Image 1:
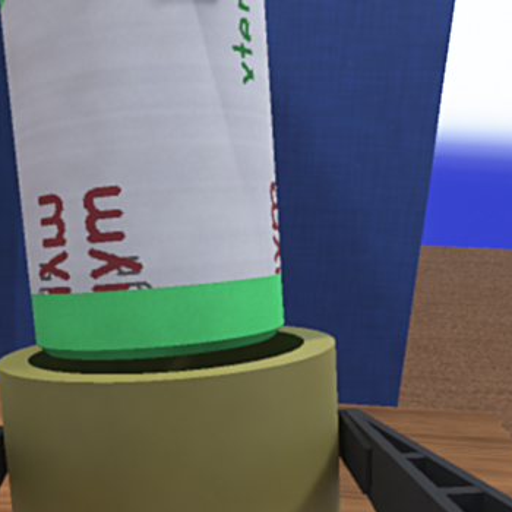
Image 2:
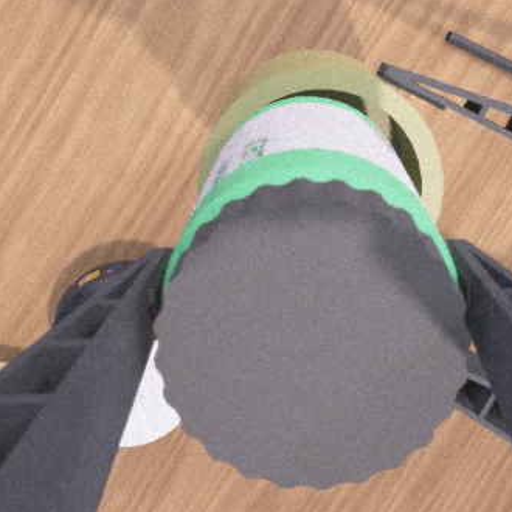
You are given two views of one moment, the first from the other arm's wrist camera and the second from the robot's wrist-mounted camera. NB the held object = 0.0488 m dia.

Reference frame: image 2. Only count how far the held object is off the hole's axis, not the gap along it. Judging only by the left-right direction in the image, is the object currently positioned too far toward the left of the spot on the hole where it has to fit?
Yes

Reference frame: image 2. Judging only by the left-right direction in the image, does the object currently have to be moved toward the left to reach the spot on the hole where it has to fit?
No

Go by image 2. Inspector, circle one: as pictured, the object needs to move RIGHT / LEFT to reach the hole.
Right

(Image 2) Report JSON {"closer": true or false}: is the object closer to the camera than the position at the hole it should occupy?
{"closer": true}

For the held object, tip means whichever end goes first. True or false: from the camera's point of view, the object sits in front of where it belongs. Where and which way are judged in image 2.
True

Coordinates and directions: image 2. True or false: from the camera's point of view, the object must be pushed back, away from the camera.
True

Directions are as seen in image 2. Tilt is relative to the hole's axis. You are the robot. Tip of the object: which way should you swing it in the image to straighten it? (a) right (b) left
b

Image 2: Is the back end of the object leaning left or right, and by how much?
Left, 2°

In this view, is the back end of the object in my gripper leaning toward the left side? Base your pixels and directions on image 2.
Yes
